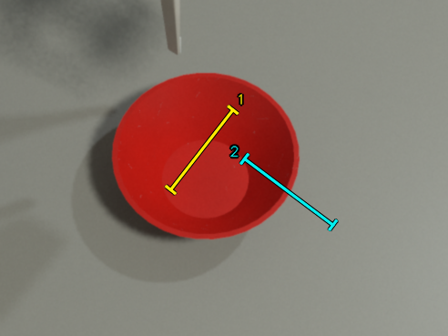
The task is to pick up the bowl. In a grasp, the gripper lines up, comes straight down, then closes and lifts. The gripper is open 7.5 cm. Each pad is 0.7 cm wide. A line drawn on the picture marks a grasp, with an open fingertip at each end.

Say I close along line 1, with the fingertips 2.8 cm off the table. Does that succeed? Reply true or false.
false
